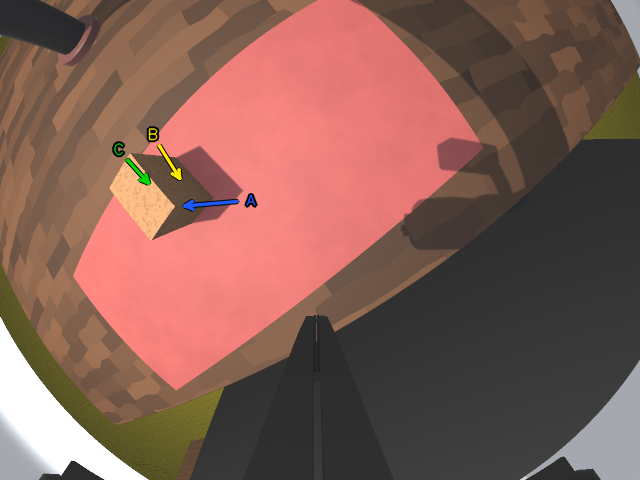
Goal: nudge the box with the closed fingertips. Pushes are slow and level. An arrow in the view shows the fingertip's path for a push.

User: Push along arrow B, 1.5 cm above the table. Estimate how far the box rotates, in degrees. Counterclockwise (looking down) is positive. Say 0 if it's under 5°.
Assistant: -30
